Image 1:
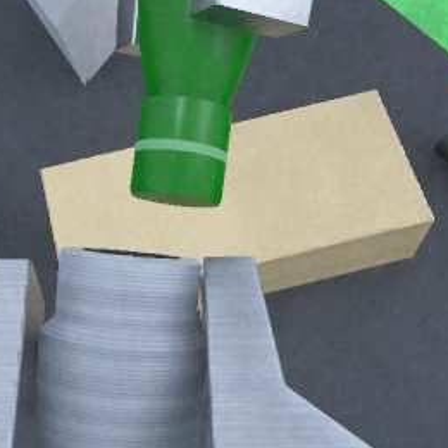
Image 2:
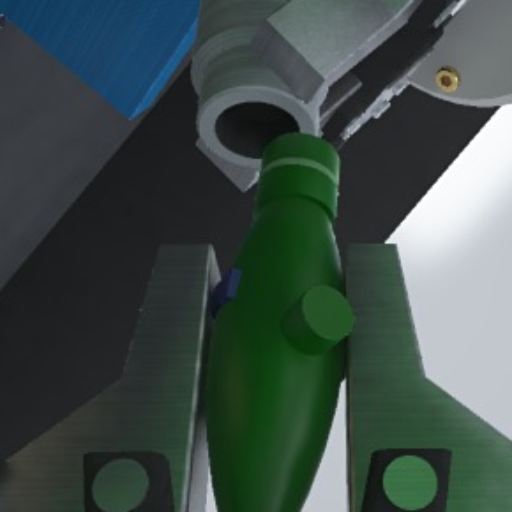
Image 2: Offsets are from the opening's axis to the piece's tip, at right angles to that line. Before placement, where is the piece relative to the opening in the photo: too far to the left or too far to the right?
It's too far to the right.

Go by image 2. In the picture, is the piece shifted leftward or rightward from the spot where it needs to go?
It's shifted rightward.

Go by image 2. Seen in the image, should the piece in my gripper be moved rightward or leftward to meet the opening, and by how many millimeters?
Leftward, 5.7 mm

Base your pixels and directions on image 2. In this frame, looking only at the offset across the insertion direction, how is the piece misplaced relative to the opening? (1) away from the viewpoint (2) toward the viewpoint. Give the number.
2

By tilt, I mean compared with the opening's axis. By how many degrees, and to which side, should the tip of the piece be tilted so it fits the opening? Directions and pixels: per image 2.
4° to the left

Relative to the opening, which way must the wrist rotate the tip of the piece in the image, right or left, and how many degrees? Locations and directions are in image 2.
Left, 4 degrees

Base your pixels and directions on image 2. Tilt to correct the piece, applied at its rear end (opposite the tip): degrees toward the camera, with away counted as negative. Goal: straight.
-4°

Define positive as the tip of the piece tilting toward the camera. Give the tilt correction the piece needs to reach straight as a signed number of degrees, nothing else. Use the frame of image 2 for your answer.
4
